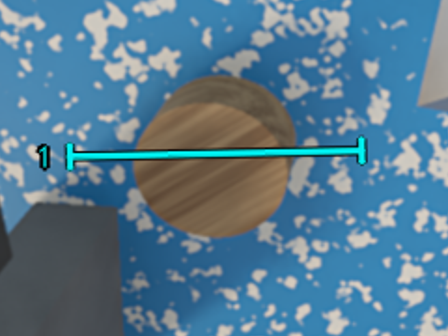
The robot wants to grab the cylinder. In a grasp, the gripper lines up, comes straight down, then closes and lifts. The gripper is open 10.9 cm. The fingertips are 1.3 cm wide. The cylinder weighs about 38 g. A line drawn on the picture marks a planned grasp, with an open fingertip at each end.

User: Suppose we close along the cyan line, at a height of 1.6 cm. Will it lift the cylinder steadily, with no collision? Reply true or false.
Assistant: true
